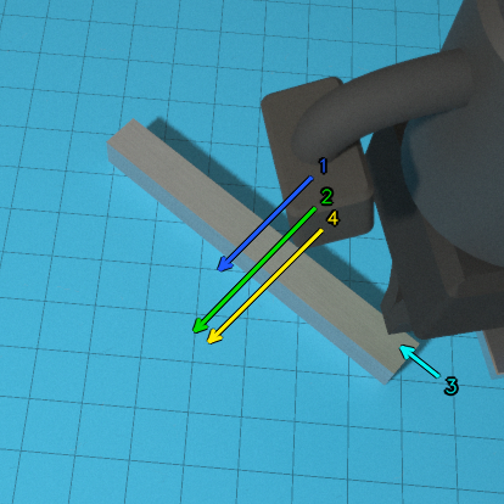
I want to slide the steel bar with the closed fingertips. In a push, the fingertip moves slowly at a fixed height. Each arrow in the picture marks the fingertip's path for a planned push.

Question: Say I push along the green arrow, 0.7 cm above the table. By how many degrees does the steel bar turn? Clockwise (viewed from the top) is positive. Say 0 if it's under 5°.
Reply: 38
